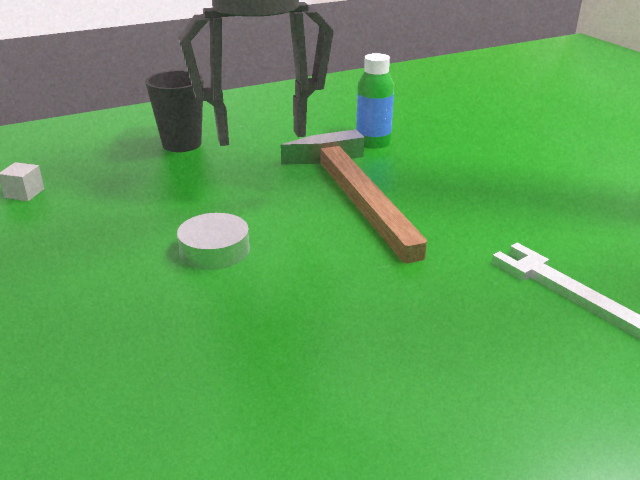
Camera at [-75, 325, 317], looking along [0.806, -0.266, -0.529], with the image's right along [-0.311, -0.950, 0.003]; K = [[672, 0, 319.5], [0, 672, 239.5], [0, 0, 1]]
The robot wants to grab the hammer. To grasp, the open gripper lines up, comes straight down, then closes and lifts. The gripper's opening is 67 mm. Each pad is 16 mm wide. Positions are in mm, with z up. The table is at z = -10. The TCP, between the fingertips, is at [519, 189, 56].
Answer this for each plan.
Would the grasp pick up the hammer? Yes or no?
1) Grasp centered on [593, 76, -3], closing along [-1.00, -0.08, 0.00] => Yes
